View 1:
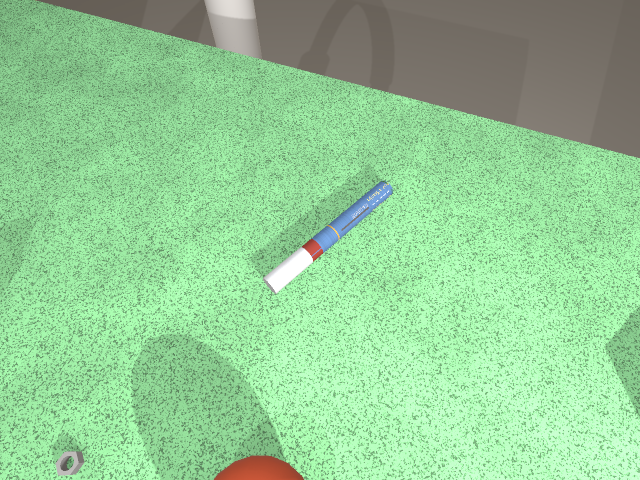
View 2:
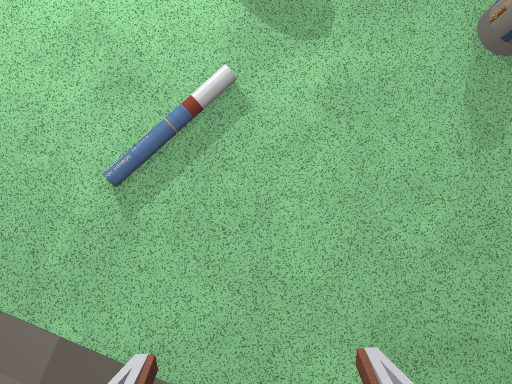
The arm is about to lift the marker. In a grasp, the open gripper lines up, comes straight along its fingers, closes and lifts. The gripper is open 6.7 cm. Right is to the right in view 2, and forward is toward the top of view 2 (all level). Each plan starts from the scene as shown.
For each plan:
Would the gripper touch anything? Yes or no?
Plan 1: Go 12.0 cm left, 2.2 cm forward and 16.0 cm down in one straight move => Yes
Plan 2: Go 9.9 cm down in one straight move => No
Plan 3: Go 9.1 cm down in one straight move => No
